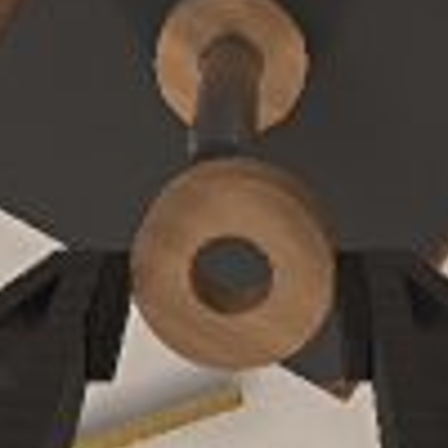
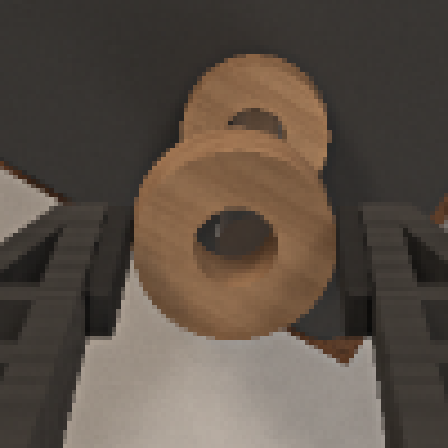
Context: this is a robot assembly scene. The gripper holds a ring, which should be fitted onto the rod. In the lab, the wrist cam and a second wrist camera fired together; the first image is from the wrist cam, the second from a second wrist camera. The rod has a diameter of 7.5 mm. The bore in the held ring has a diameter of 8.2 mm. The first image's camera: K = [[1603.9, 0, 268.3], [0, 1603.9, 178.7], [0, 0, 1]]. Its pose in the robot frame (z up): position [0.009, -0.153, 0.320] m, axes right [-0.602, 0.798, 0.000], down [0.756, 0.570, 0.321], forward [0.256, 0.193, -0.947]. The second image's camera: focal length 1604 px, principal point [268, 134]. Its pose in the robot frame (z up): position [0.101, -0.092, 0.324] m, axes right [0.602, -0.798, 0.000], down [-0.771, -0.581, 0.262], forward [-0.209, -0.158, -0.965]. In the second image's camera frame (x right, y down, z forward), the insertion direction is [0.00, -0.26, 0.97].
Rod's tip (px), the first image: [221, 174]
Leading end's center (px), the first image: [238, 251]
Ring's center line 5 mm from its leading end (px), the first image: [233, 267]
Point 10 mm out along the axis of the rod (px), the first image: [218, 206]
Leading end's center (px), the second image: [231, 220]
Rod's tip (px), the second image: [251, 250]
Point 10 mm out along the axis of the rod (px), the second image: [250, 283]
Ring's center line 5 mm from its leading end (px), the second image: [234, 238]
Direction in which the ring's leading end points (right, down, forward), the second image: [-0.07, -0.31, 0.95]
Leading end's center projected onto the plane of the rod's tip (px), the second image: [233, 198]
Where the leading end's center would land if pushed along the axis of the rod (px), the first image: [239, 226]

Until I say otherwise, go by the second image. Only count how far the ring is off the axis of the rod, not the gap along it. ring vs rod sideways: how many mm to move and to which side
2.1 mm, right

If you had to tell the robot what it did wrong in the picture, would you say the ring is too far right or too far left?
I'd say it's too far left.

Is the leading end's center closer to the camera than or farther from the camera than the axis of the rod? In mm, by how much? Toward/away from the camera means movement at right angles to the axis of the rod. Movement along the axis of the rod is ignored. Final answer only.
Closer, 5.7 mm

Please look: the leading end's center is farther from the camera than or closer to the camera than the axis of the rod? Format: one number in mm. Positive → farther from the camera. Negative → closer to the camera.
-5.7

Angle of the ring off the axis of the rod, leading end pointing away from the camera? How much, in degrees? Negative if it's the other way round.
-3

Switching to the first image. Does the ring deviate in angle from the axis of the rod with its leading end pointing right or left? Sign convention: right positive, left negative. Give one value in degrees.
4

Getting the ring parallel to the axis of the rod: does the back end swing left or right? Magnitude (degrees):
Right, 4 deg

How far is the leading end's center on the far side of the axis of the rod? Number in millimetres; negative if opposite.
5.6

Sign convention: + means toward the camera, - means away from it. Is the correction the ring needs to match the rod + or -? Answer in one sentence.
The correction is +.
